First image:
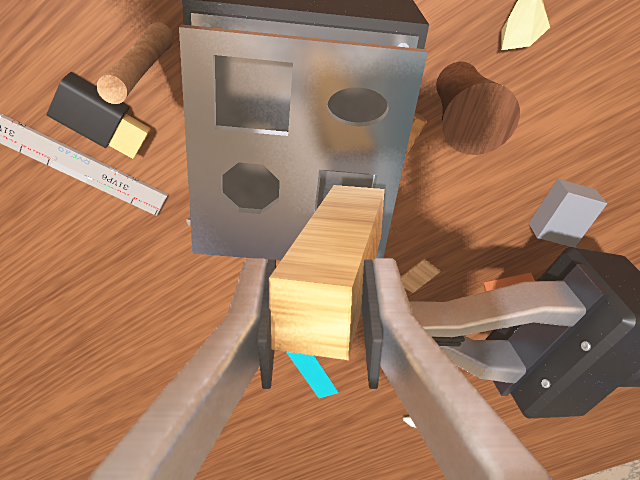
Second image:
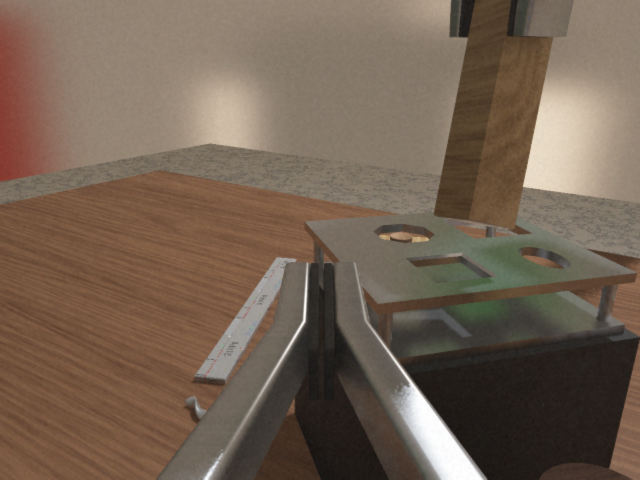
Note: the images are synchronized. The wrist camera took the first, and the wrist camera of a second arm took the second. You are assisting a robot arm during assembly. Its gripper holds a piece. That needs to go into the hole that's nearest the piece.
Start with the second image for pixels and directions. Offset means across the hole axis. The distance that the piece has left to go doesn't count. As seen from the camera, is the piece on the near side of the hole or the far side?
near
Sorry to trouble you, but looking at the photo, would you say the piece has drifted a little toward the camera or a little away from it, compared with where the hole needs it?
toward
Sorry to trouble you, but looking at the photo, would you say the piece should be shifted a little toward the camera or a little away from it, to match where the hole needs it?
away
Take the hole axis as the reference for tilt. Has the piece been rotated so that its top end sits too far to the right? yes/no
yes
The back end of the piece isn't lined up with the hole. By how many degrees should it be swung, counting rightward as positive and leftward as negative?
-5°
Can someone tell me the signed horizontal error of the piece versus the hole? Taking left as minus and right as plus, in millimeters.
+6.4 mm
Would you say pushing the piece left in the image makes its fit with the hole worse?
No
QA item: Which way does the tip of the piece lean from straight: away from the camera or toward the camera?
The tip leans 19° toward the camera.
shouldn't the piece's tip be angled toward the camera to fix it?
no
